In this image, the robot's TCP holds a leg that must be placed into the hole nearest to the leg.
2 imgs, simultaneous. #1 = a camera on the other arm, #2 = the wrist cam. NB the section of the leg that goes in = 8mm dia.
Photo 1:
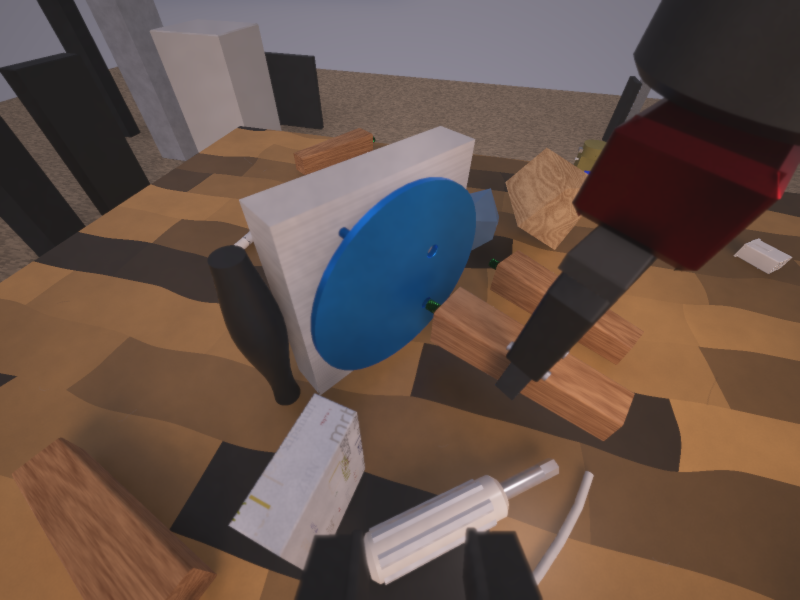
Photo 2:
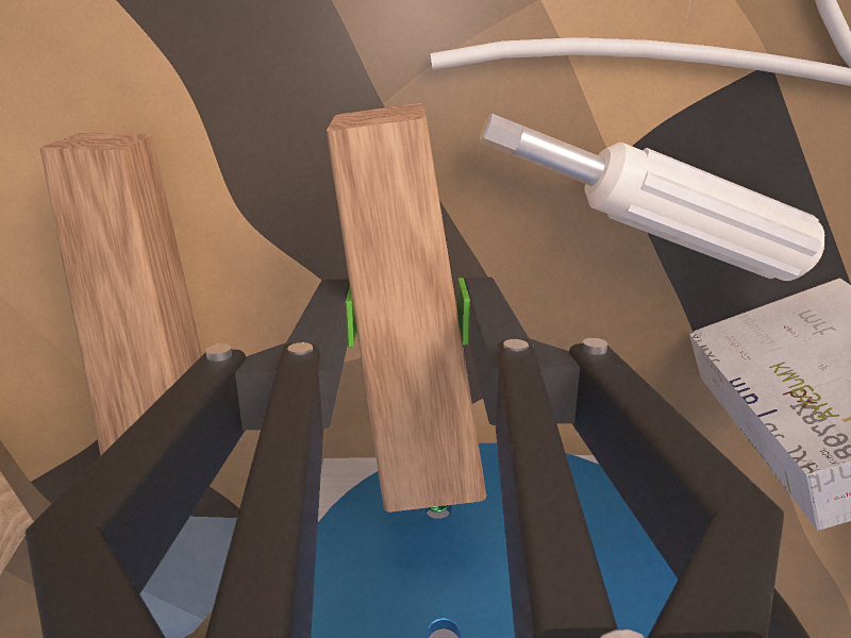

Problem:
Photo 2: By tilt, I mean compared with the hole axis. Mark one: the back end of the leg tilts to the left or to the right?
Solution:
left
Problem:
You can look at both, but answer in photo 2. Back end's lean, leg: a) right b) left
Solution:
b
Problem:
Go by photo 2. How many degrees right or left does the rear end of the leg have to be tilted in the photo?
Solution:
7° right.
